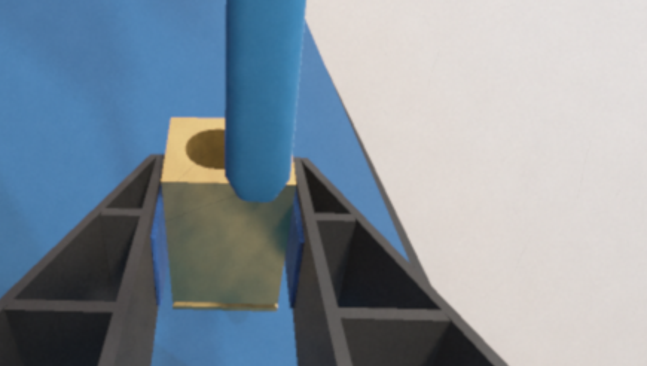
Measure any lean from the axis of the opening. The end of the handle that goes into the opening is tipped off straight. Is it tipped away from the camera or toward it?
toward
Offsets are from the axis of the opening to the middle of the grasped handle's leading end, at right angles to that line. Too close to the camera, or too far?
Too close.
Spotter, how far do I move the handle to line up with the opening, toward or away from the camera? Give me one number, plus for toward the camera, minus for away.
-12.7 mm
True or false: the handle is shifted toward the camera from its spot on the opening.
True
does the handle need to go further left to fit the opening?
yes
